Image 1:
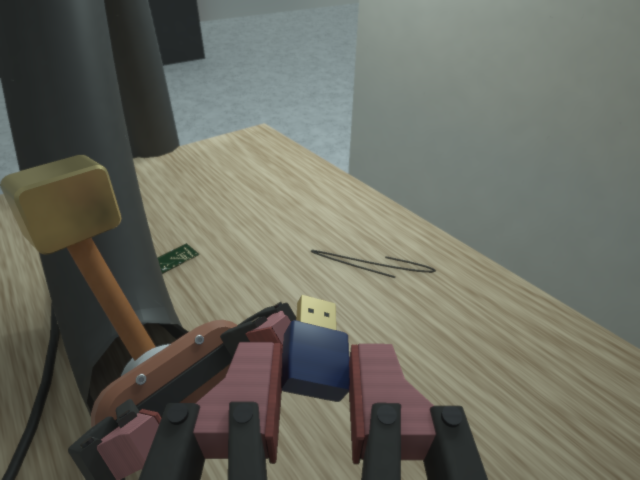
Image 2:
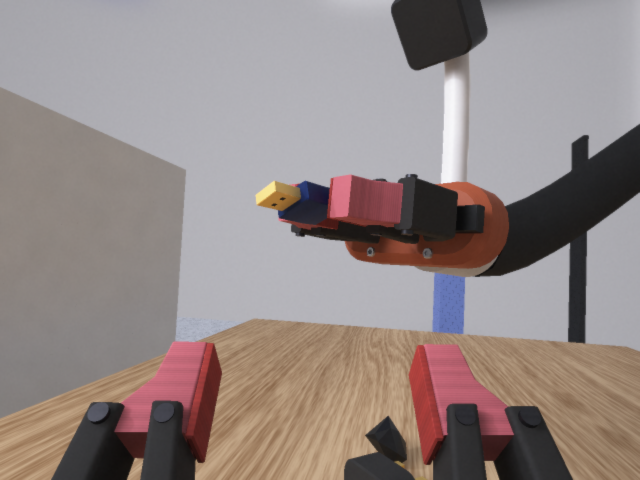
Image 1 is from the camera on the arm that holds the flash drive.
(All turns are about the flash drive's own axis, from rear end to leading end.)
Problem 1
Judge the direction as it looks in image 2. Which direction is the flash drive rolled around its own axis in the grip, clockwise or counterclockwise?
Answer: Counterclockwise
